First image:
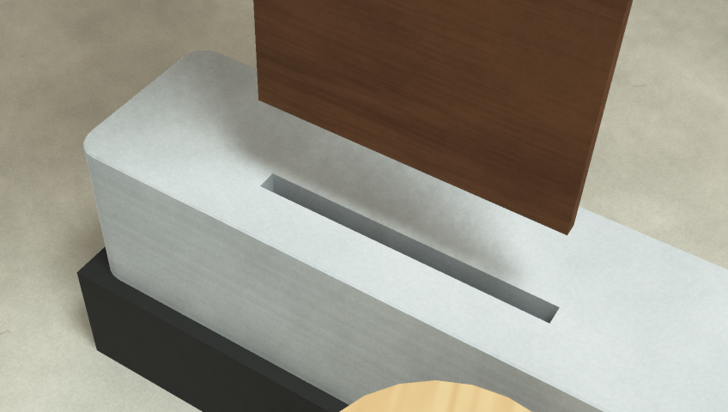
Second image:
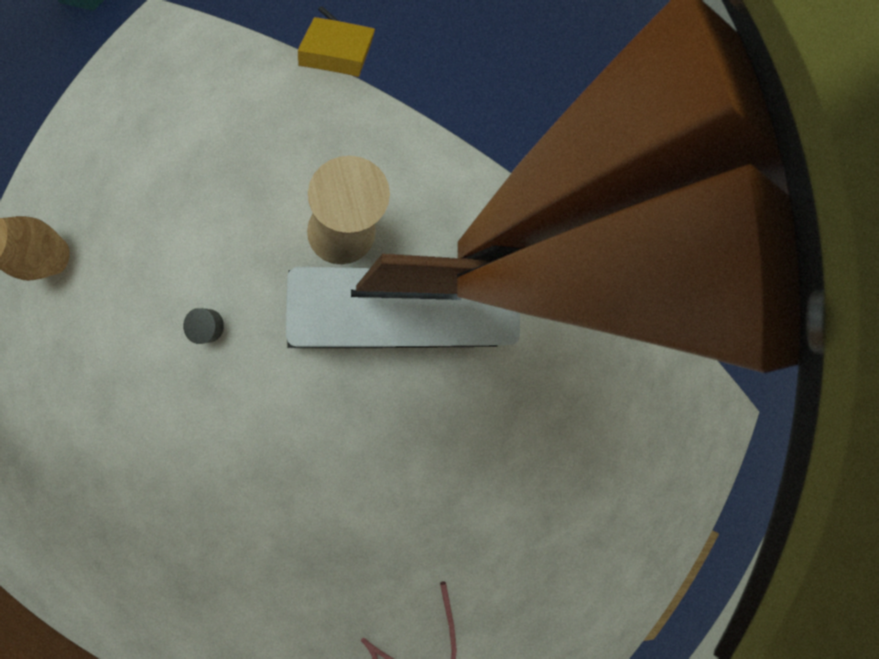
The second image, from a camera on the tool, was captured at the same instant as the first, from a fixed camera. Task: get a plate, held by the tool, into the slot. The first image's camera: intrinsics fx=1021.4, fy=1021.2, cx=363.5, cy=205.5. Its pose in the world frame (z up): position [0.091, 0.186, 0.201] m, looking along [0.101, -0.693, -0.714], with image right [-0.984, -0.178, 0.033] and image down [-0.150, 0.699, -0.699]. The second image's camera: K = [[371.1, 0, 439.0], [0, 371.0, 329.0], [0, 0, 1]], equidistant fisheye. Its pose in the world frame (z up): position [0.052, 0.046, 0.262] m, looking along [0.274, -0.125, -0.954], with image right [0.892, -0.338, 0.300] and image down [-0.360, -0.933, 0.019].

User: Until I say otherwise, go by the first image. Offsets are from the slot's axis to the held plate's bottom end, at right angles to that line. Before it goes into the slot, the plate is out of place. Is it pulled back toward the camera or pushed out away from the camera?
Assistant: Pulled back
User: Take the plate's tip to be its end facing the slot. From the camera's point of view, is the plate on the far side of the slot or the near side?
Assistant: The near side
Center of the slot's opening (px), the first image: [402, 243]
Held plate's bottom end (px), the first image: [407, 160]
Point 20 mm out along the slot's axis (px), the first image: [408, 173]
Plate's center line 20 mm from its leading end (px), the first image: [414, 76]
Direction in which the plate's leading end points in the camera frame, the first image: [-0.03, 0.70, 0.71]
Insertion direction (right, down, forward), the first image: [-0.03, 0.70, 0.71]
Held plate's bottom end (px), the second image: [417, 289]
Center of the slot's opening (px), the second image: [407, 294]
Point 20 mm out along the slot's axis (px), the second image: [415, 292]
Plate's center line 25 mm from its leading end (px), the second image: [430, 285]
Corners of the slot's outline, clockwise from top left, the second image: [350, 289], [461, 292], [461, 300], [350, 297]
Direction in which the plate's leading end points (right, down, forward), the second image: [-0.30, -0.02, 0.95]
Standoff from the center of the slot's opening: 0.024 m
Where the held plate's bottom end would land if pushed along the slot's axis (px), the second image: [408, 293]
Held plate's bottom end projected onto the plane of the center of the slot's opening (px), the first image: [399, 246]
